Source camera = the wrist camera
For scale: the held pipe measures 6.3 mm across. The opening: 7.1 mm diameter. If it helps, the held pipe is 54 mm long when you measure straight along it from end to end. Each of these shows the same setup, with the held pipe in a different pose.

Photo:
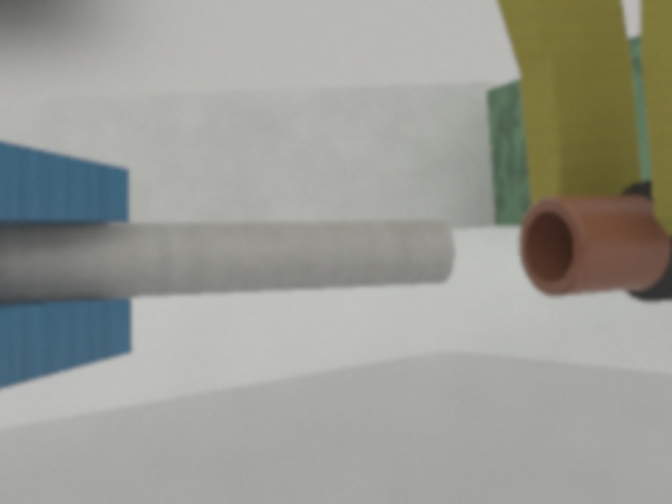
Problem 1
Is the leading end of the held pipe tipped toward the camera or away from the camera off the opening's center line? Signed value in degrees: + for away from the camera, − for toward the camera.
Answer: -10
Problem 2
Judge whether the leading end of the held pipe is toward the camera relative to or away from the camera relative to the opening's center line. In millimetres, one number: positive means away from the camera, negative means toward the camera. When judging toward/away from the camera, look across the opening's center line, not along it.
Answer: +6

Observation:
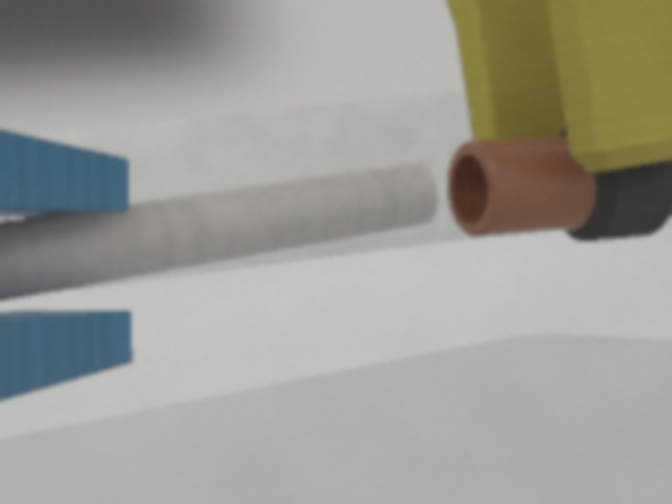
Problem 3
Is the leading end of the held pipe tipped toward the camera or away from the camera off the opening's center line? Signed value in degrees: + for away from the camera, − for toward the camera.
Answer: +4
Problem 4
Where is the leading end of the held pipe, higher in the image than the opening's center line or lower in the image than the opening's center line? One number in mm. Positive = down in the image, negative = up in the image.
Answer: 0
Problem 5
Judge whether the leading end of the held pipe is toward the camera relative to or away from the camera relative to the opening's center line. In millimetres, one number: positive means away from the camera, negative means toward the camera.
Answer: +1

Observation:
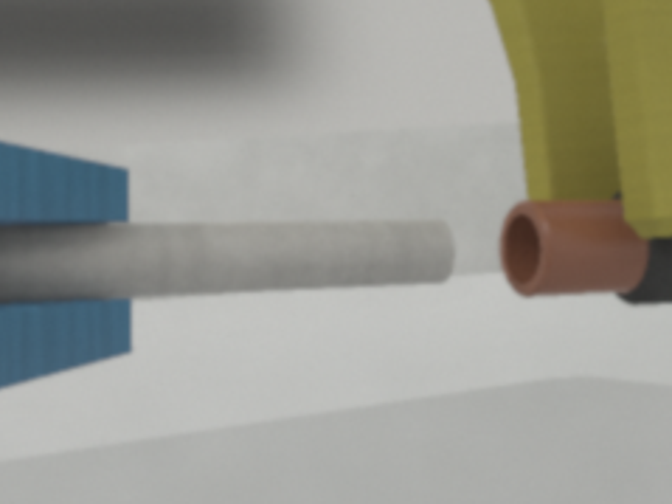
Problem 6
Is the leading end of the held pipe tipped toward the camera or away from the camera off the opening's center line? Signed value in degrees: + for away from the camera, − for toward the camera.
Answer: 0
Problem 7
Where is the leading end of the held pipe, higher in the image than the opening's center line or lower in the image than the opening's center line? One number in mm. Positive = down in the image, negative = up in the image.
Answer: 0
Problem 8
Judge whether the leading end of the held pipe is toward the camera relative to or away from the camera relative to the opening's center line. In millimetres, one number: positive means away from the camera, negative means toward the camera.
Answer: 0

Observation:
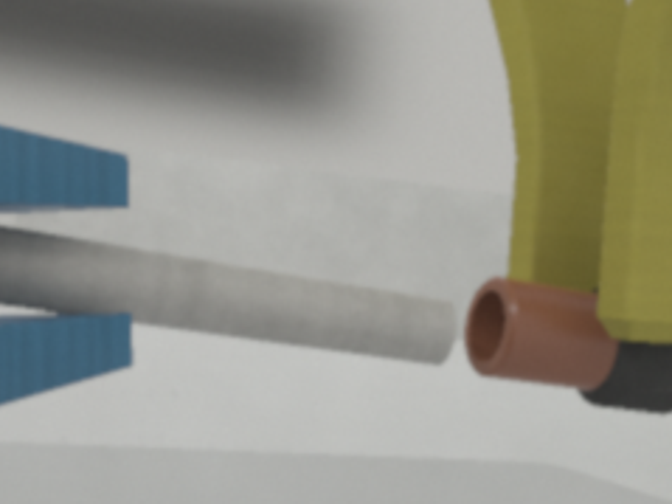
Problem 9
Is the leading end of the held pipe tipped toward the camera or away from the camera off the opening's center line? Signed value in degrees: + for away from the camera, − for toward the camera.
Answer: -2
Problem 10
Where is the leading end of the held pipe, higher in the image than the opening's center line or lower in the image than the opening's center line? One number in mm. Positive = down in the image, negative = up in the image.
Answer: +1
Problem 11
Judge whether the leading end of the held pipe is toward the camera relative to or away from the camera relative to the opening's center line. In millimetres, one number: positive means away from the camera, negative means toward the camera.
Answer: 0

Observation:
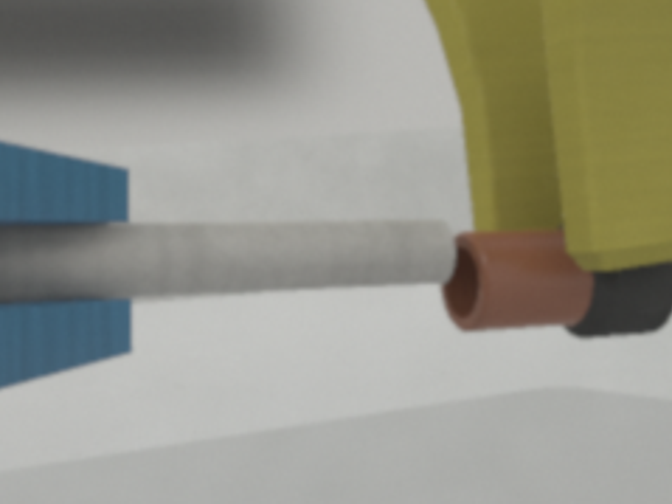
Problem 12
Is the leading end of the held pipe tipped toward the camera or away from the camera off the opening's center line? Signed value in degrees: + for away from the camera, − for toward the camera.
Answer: 0
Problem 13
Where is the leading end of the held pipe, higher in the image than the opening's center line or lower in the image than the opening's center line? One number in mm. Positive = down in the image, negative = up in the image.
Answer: -3
